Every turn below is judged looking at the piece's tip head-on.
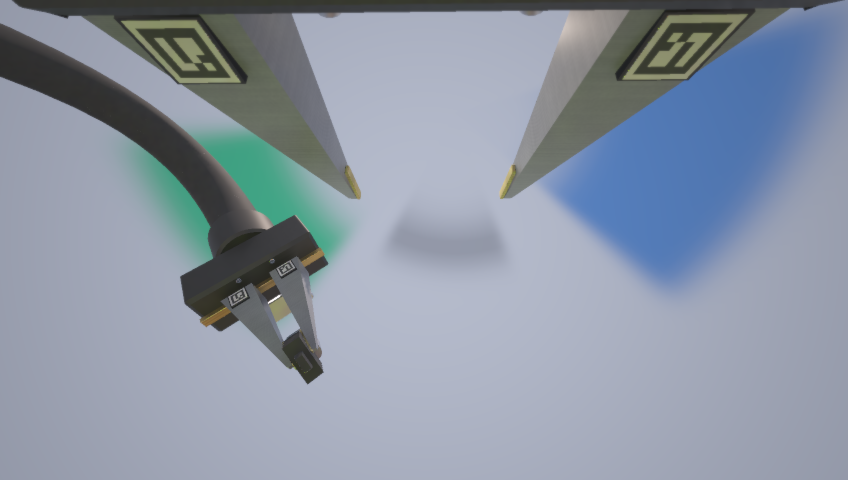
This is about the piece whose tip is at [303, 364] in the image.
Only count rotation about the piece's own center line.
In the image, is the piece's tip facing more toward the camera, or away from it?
Toward
